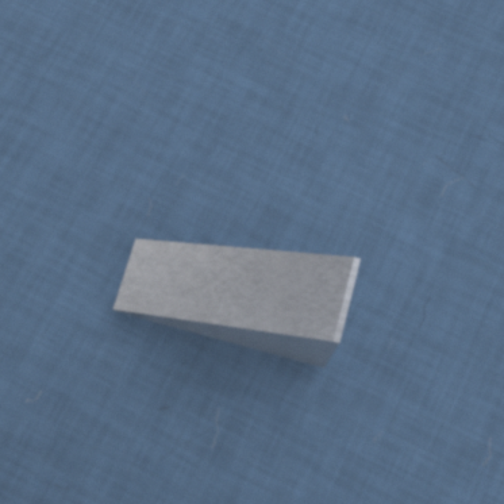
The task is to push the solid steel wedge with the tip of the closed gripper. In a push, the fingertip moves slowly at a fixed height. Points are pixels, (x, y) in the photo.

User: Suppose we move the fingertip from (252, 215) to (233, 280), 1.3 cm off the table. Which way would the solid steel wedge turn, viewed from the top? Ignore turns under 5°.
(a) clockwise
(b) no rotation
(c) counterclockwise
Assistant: c
